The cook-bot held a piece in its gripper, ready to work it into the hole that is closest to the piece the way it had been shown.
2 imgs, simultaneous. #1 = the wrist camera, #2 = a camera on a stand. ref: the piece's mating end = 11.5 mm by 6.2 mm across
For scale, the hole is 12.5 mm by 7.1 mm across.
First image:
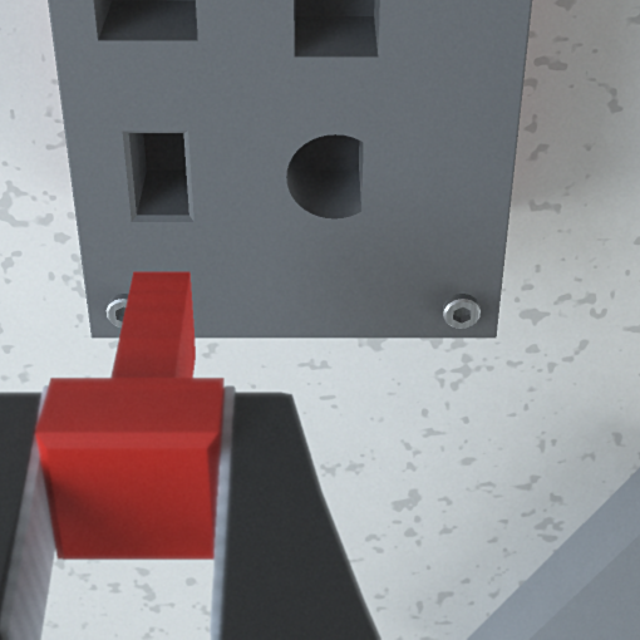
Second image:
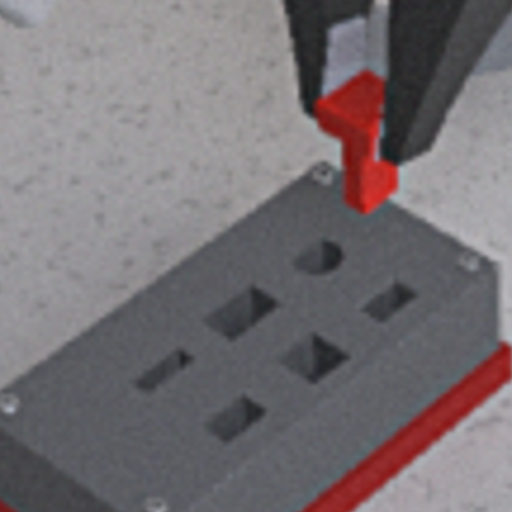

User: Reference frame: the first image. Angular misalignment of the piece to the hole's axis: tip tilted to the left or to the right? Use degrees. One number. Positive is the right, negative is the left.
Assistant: 0

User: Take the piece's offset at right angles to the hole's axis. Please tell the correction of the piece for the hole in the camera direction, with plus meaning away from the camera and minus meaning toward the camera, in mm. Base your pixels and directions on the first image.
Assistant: +0.9 mm

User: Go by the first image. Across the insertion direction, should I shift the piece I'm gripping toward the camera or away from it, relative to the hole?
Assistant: I should shift it away from the camera.

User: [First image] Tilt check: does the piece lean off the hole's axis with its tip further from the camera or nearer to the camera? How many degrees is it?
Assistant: 0°

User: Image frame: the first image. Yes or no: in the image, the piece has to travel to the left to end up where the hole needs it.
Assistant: Yes

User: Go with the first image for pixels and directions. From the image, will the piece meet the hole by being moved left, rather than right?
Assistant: Yes

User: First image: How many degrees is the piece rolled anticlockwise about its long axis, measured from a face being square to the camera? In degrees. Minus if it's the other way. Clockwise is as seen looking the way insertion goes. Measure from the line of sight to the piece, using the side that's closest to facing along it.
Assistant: 12

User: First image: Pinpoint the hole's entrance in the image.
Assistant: [159, 177]

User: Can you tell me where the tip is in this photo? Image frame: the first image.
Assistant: [165, 314]

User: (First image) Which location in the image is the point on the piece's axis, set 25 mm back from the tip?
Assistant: [138, 472]

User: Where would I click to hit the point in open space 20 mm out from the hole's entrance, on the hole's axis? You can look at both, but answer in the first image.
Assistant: [141, 262]

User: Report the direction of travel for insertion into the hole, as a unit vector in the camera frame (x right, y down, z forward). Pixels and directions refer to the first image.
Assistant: [0.00, -0.57, 0.82]

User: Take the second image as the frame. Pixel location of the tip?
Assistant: [371, 196]

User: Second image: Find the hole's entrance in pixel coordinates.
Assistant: [388, 300]

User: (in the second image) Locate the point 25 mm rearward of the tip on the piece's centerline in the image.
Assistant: [367, 112]

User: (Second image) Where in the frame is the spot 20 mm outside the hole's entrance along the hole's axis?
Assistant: [385, 237]

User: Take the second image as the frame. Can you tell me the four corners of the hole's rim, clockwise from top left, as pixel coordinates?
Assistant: [359, 307], [394, 279], [417, 293], [381, 321]

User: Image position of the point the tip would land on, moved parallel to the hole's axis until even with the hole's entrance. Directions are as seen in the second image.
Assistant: [376, 292]

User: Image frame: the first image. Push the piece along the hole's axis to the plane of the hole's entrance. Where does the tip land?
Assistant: [188, 177]
